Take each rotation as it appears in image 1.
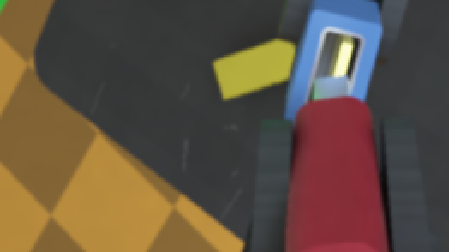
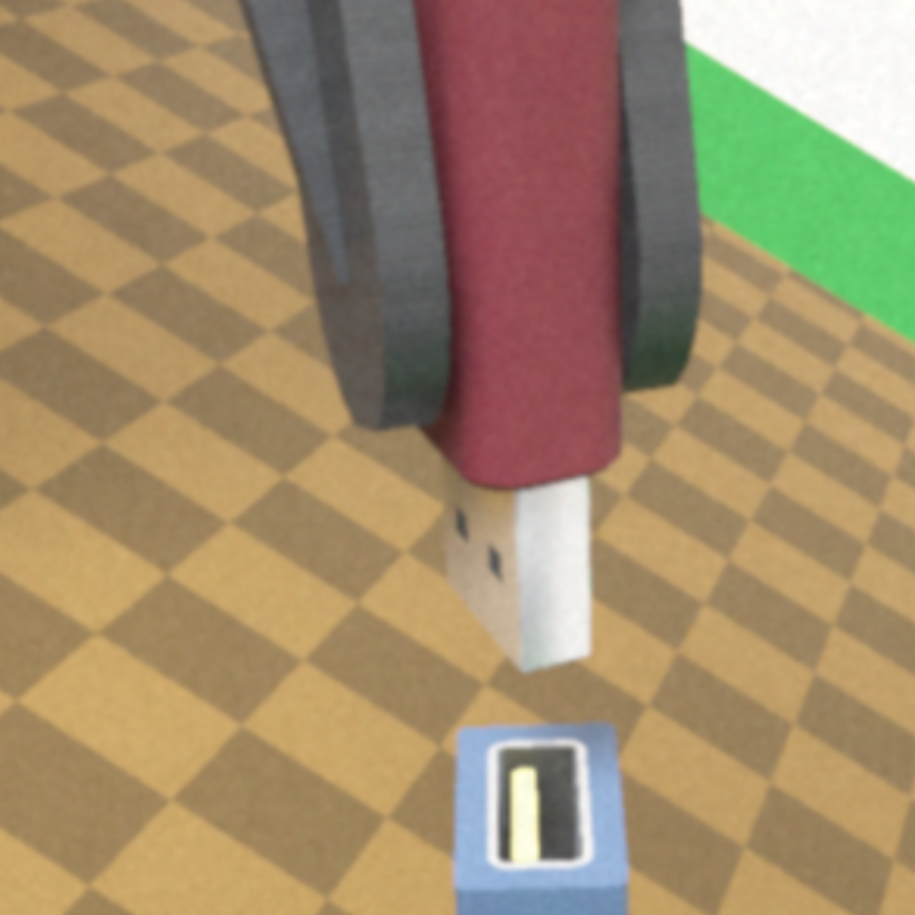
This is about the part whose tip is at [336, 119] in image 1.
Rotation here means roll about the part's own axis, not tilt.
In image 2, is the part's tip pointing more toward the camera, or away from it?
Away
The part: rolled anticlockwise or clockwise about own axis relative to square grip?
Anticlockwise
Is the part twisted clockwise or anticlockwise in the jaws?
Anticlockwise
